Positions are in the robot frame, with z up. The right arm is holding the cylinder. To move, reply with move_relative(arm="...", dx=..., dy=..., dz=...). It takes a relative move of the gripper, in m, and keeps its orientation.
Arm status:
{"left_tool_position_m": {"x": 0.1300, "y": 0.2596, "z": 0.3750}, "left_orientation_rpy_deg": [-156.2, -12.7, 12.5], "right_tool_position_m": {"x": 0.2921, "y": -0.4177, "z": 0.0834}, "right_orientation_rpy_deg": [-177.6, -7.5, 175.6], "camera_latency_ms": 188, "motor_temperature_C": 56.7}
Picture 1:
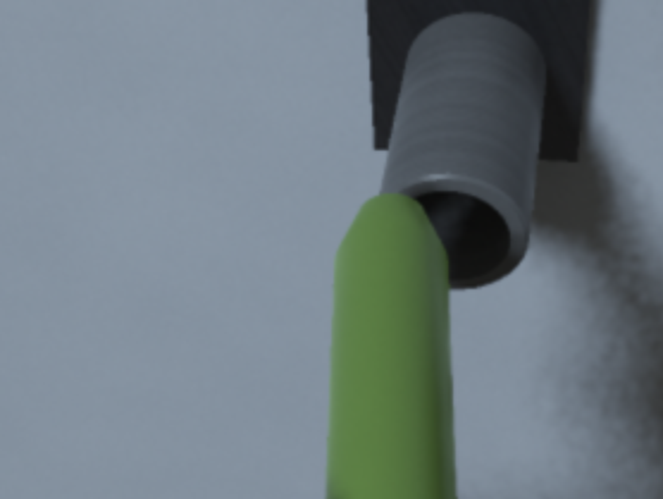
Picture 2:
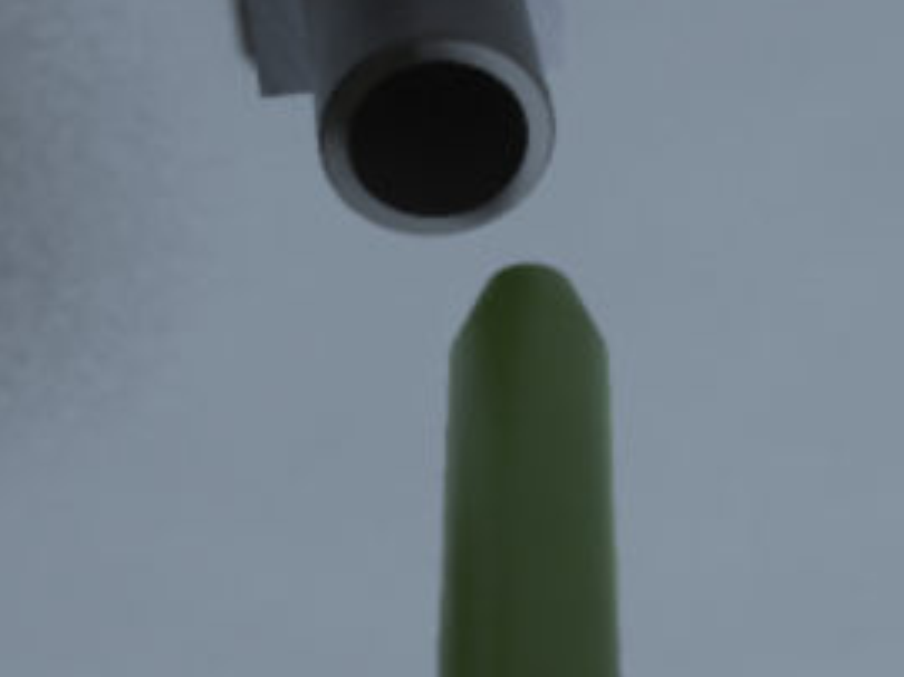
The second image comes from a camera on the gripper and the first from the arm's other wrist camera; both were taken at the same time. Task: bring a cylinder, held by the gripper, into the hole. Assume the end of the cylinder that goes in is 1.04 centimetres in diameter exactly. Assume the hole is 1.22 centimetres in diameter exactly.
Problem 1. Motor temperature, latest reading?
56.7 C

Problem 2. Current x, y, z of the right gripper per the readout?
{"x": 0.2921, "y": -0.4177, "z": 0.0834}

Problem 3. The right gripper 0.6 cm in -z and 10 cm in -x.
move_relative(arm="right", dx=-0.1000, dy=0.0000, dz=-0.0060)
